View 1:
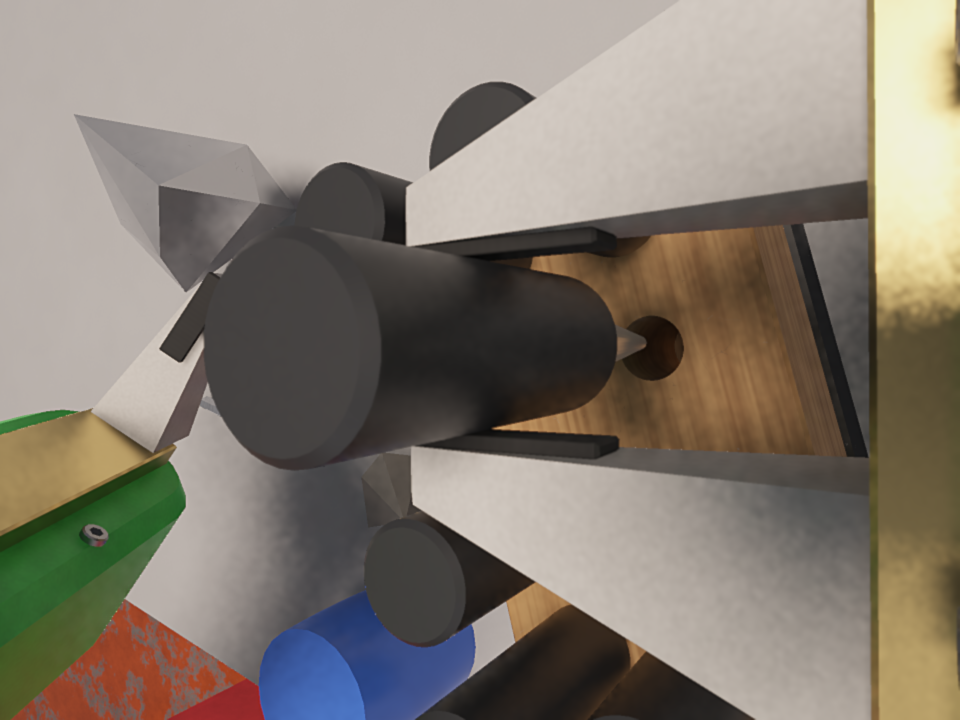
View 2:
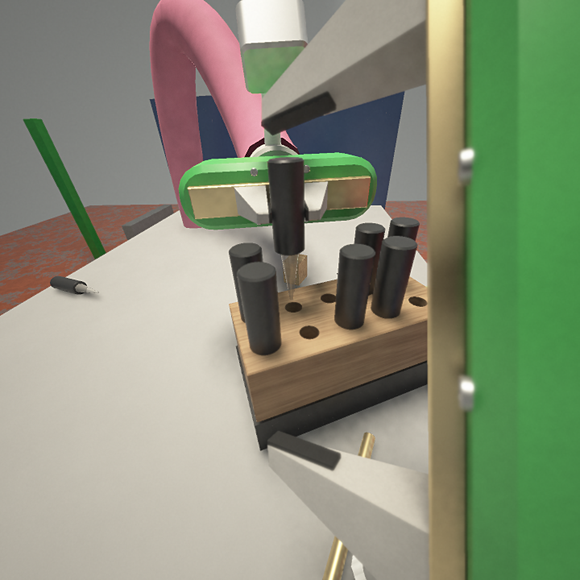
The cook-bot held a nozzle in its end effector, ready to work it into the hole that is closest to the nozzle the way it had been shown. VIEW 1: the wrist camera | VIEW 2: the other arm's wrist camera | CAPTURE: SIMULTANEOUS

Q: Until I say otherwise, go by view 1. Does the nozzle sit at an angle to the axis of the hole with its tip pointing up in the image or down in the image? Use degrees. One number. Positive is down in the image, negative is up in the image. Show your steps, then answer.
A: Tip at [640, 342]
50 mm back along its center line: [497, 345]
If it were straight, that would be at [493, 345]
The difference has a component of 0.1 px up in the image
At about 8.87 px/mm, that's 0.1 / 8.87 = 0.0 mm
Its back end leans asin(0.0 / 50) = 0° that way
So: 0
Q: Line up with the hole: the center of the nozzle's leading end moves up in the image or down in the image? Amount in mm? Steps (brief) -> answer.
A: Tip at [640, 342], hole at [651, 348]
Gap along the axis ≈ 6.5 mm
Pushed straight in, it lands at [651, 342]
Its miss has a component of 5.8 px up in the image
Scale that way ≈ 5.5 px/mm
Offset = 5.8 / 5.5 = 1.1 mm
So: 1.1 mm down
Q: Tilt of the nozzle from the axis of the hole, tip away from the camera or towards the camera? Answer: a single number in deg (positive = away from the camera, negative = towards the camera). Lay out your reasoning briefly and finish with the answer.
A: Tip at [640, 342]
50 mm back along its center line: [497, 345]
If it were straight, that would be at [493, 345]
The difference has a component of 4.7 px towards the camera
At about 7.64 px/mm, that's 4.7 / 7.64 = 0.6 mm
Its back end leans asin(0.6 / 50) = 1° that way, so its tip points away from the camera
So: 1
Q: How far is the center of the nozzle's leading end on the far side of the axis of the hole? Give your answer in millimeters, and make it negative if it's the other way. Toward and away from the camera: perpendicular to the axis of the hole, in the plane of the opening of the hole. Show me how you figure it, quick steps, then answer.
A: View 1: tip at [640, 342], hole at [651, 348]
View 2: tip at [291, 299], hole at [293, 307]
Let g be the gap along the axis, d the offset away from view 1's camera, and s the offset downward in view 1
s ≈ -1.0 mm
In view 1 it looks 1.8 mm out along the axis: 0.31 g + 0.95 d + 0.01 s = 1.8
In view 2 it looks 5.2 mm out along the axis: 0.8 g - 0.6 d + 0.07 s = 5.2
Solving: g = 6.4 mm, d = -0.2 mm
So: -0.2
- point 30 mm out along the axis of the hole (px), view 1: [585, 350]
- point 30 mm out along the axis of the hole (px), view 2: [292, 267]
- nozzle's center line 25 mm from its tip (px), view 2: [290, 265]
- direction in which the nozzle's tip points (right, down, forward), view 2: [0.04, 0.84, 0.53]
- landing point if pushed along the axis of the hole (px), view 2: [291, 307]
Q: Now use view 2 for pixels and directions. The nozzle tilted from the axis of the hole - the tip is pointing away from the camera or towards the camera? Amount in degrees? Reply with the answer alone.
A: 1° towards
